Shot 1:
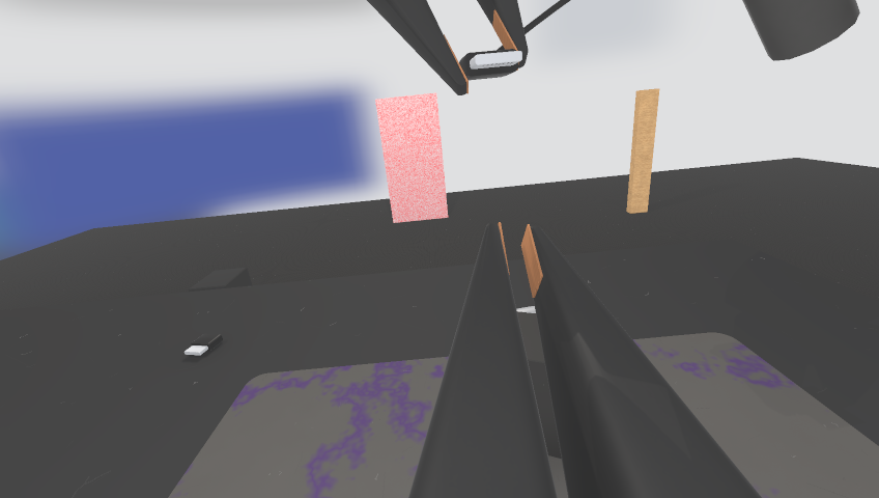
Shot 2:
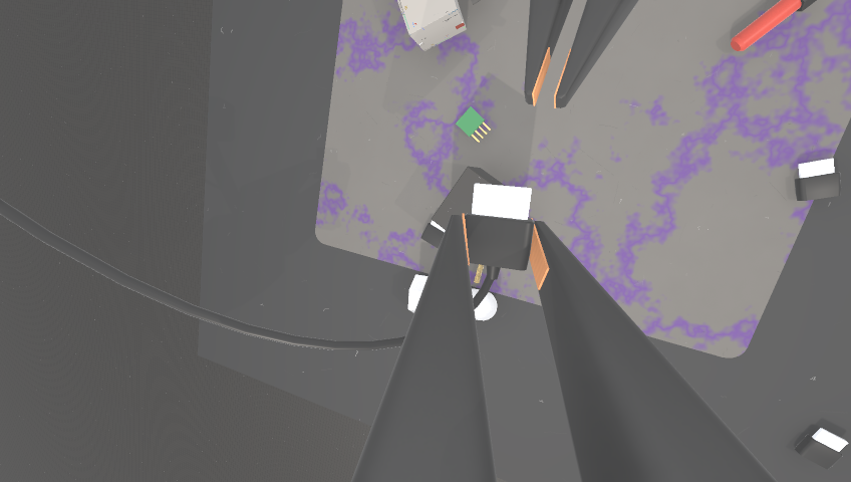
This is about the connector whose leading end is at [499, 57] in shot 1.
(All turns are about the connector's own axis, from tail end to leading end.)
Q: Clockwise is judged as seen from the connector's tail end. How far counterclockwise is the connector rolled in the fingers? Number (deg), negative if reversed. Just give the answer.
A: +18
